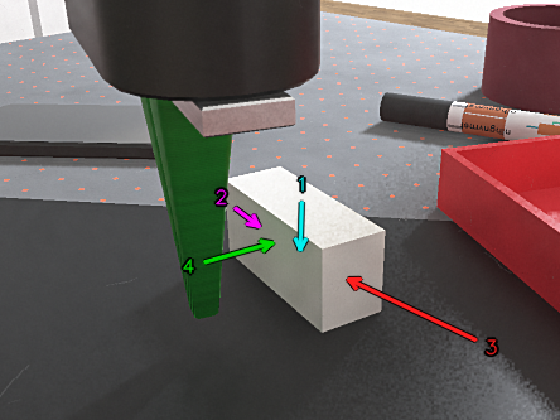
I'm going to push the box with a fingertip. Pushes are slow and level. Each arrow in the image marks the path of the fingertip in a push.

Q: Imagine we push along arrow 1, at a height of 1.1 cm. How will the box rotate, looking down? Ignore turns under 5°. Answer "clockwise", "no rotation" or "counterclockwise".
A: counterclockwise
